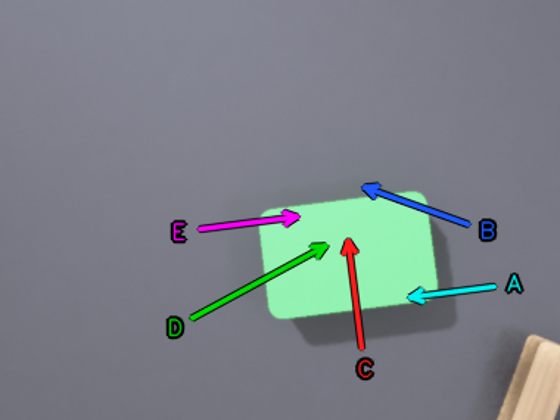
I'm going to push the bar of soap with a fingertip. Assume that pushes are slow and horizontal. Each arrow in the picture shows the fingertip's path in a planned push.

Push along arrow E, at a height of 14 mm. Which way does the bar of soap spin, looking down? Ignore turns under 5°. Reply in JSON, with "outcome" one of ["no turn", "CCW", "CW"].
{"outcome": "CW"}
